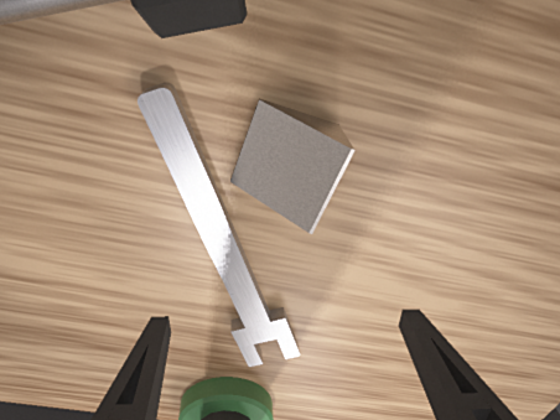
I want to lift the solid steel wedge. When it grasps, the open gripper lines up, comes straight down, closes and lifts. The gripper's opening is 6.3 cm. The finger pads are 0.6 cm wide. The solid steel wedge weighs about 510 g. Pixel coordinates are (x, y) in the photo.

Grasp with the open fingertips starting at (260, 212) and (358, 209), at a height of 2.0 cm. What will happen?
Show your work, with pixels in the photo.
Way in: clear.
The fingers overlap it by 1.8 cm from their tips.
They only catch its edge, so the first finger pushes it aside.
Answer: A finger catches its edge, and pushes it aside.
